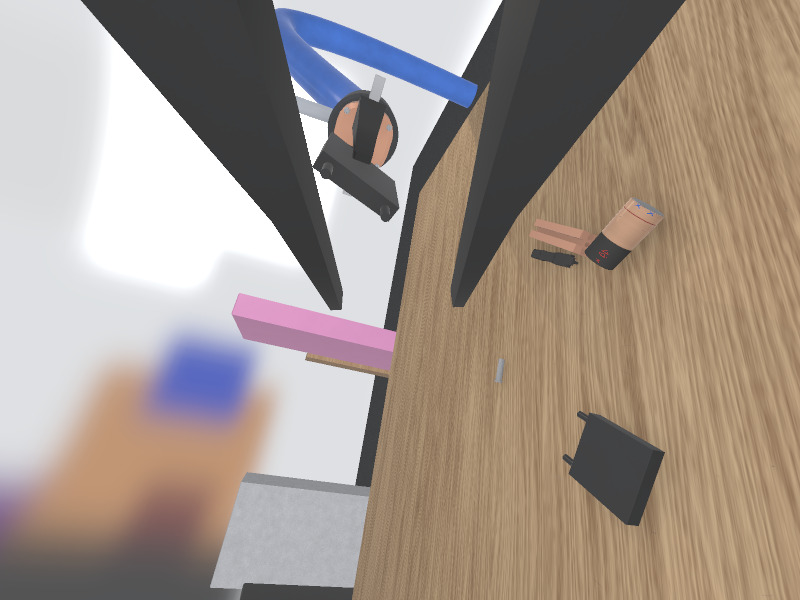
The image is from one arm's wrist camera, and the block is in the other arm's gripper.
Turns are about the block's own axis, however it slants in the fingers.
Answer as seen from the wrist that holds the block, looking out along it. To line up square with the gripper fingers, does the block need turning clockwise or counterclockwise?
Clockwise
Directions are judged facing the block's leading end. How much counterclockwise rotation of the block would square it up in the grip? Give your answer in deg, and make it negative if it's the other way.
+18
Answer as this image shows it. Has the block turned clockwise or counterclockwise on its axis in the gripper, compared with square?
Clockwise
